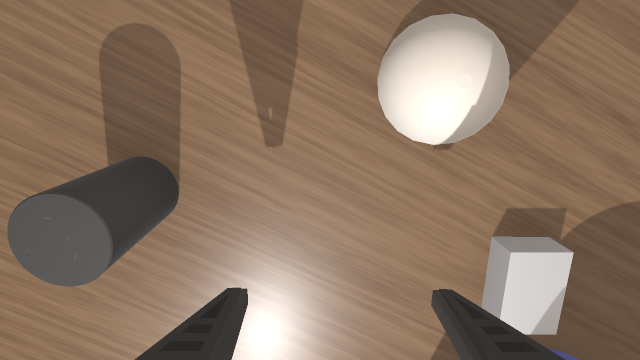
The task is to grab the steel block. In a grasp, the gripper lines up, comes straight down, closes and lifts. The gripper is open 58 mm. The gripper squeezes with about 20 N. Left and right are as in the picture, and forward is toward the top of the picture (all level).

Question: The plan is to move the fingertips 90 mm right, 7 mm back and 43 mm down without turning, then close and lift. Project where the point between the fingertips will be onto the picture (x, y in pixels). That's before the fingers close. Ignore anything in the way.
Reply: (534, 251)

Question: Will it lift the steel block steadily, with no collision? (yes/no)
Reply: yes
